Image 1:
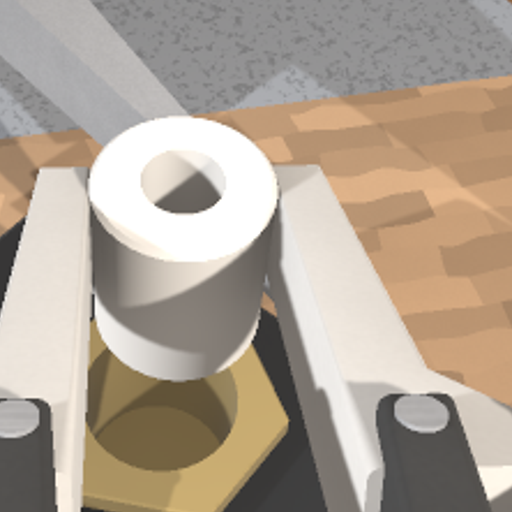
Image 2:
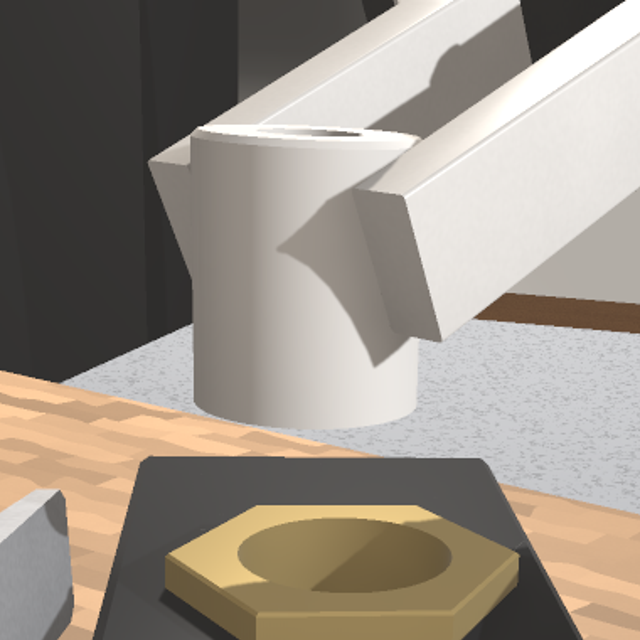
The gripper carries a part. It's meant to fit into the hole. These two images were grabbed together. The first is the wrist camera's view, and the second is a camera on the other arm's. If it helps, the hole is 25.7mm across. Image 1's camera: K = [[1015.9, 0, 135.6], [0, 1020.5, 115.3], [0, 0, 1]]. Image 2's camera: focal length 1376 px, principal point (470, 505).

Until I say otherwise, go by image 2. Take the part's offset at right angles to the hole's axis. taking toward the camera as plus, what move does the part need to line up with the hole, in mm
-1 mm
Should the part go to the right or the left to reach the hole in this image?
The right
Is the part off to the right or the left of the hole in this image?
The left
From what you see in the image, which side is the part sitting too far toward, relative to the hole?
The left
